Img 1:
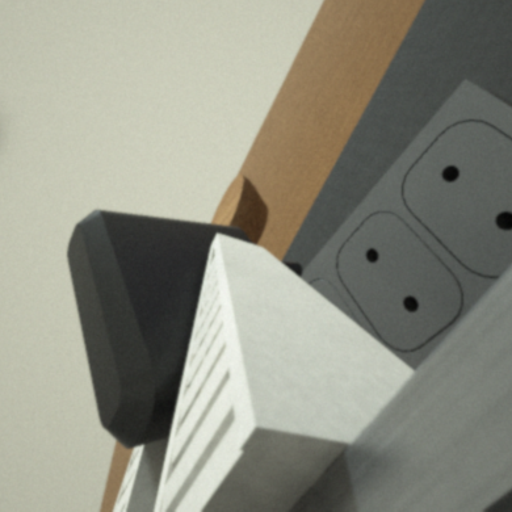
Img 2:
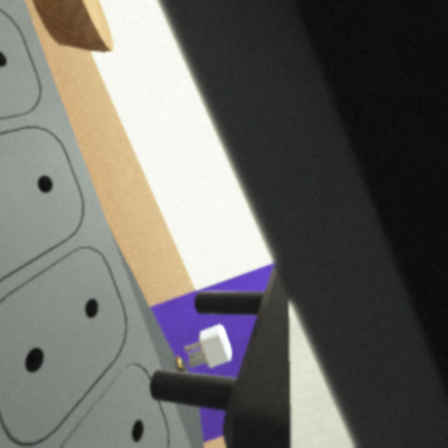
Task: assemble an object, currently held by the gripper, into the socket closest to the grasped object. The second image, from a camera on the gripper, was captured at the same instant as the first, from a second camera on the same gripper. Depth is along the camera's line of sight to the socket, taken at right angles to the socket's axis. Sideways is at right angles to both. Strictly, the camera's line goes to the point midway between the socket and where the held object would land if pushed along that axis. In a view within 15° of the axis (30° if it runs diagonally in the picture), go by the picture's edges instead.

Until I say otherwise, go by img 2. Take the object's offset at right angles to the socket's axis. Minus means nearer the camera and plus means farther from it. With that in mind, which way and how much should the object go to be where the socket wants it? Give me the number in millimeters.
+3 mm
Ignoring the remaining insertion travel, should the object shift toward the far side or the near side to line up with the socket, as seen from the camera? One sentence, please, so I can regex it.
It should shift toward the far side.
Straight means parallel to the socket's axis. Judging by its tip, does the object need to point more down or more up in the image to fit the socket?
down
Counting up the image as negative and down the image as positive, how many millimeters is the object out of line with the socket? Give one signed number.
+2 mm
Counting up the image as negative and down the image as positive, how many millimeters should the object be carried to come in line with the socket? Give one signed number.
-2 mm
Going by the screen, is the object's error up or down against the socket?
The error is down on the screen.
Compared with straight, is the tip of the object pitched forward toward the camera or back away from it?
The tip is pitched forward toward the camera.
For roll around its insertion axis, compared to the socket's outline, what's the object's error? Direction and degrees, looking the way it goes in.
Counterclockwise 8°
